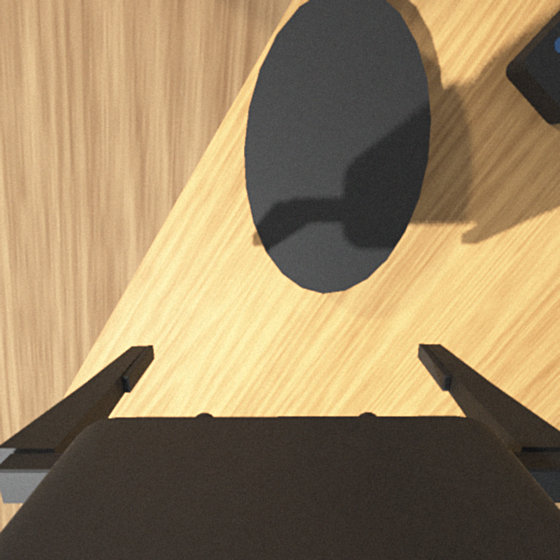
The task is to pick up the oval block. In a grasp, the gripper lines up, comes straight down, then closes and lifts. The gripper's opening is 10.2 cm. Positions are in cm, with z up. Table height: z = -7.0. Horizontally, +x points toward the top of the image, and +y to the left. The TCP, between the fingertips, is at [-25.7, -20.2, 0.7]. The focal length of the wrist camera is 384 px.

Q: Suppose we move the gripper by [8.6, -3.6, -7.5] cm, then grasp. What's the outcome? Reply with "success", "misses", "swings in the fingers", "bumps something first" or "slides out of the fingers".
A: bumps something first
